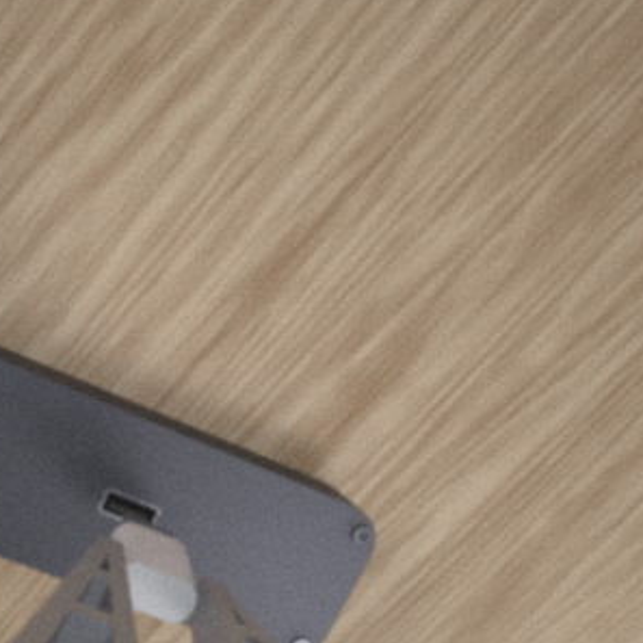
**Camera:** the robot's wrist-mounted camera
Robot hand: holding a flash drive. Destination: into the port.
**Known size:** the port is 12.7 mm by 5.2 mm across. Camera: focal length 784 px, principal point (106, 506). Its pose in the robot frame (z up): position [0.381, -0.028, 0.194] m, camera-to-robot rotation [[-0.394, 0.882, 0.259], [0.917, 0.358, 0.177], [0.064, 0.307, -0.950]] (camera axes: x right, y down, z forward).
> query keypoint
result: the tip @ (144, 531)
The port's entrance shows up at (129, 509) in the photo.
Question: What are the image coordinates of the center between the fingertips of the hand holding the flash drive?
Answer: (155, 575)
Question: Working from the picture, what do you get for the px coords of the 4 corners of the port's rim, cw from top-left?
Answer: (108, 490), (158, 509), (149, 529), (99, 510)
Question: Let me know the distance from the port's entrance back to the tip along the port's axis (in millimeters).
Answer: 5.2 mm
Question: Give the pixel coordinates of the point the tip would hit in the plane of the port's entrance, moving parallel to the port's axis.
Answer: (142, 524)
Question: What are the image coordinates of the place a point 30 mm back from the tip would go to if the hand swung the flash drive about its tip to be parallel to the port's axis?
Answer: (162, 584)
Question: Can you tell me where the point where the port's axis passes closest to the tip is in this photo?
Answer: (131, 517)
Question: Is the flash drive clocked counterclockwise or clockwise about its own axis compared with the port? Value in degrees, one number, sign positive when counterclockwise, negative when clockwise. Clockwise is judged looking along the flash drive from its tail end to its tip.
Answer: 0
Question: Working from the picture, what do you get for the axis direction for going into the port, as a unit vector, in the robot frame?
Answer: [0.00, 0.00, -1.00]
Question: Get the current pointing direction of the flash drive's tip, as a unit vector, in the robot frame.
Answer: [0.00, 0.06, -1.00]
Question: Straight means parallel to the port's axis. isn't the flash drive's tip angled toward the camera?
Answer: no
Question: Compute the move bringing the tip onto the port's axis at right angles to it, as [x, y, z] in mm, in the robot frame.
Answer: [-2.1, -4.2, 0.0]
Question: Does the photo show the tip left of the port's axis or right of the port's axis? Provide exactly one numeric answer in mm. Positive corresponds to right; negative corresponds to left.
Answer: 1.9
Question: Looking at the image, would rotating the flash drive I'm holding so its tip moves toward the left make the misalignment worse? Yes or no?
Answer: No
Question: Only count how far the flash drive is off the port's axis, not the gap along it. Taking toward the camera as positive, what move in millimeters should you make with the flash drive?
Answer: 4.3 mm
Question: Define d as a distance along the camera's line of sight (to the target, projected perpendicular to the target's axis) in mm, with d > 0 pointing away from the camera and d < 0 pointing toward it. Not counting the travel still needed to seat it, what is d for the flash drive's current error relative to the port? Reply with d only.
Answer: 4.3
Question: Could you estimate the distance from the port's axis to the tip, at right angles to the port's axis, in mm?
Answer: 4.7 mm
